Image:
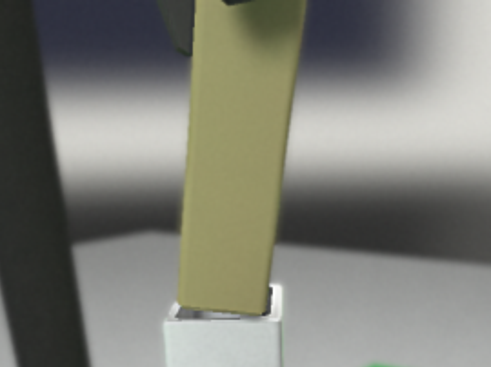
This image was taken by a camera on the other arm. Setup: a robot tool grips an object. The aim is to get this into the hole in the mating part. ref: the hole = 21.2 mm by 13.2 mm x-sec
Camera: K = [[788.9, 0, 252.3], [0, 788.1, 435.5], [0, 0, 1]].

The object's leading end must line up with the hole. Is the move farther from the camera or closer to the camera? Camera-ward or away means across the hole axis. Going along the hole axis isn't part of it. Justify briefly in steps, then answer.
Leading end at (222, 286), hole at (227, 301)
Gap along the axis ≈ 3.3 mm
Pushed straight in, it lands at (223, 309)
Its miss has a component of 8.2 px closer to the camera
Scale that way ≈ 1.5 px/mm
Offset = 8.2 / 1.5 = 5.5 mm
Final answer: Farther

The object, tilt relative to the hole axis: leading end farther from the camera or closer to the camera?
Farther

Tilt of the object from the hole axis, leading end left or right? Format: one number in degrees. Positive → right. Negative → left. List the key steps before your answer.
Leading end at (222, 286)
30 mm back along its center line: (245, 49)
If it were straight, that would be at (208, 47)
The difference has a component of 35.4 px right
At about 8.2 px/mm, that's 35.4 / 8.2 = 4.3 mm
Its tail end leans asin(4.3 / 30) = 8° that way, so its leading end points left
Final answer: -8
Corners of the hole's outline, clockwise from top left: (190, 288), (273, 285), (270, 316), (173, 319)
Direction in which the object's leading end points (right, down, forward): [-0.11, 0.83, 0.54]
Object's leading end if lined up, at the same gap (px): (225, 278)
